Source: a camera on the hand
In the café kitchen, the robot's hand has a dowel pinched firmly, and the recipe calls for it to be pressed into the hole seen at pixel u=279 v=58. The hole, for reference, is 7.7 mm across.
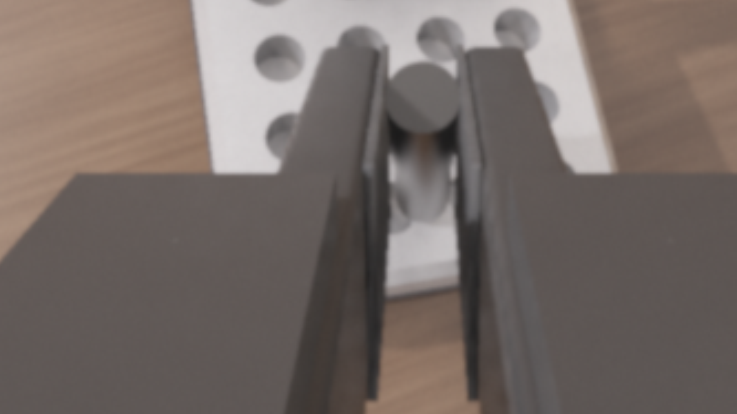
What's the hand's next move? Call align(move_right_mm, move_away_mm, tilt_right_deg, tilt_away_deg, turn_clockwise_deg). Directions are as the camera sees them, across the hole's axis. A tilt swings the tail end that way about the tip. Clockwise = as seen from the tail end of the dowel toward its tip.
align(-25.2, 14.8, 9, 3, 0)
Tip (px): (422, 196)
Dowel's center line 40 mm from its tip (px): (422, 106)
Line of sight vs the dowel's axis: 13°
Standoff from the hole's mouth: 0.28 cm
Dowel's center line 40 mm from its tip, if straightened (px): (485, 101)
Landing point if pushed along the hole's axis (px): (419, 201)
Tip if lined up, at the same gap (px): (280, 51)
